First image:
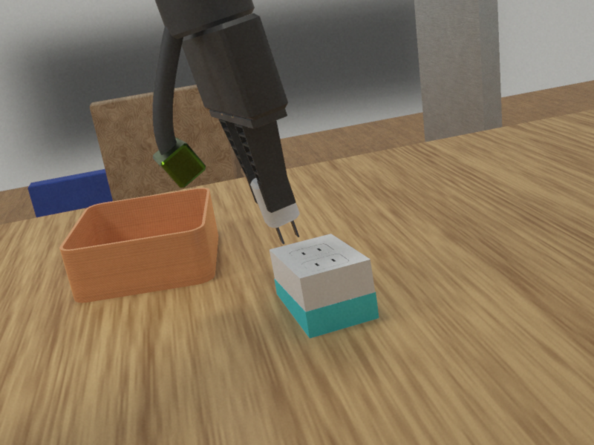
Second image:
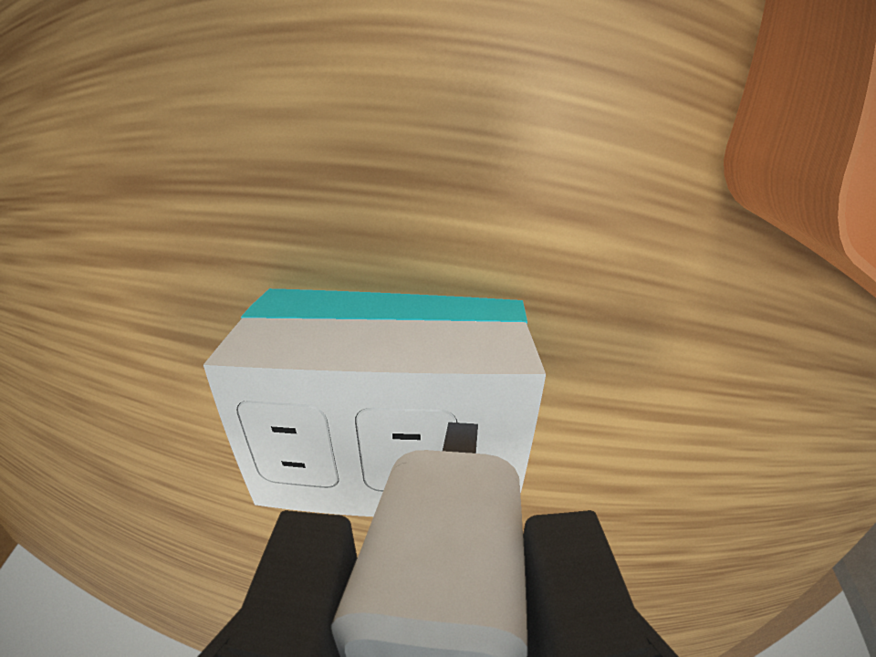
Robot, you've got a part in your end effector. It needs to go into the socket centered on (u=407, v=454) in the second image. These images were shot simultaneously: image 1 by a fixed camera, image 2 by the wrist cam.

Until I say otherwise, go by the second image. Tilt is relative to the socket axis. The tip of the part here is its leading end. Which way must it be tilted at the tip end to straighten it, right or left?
left
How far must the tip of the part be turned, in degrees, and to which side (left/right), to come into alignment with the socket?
7 degrees, left
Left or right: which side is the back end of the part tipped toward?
Left
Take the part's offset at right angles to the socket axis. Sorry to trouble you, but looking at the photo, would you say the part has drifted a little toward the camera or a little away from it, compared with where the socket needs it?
toward
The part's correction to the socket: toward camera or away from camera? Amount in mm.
Away from camera, 11.5 mm.
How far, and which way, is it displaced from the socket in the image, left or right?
12.8 mm right
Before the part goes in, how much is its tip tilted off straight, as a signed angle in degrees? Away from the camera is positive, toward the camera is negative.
+11°
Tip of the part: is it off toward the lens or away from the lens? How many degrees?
Away from the lens, 11°
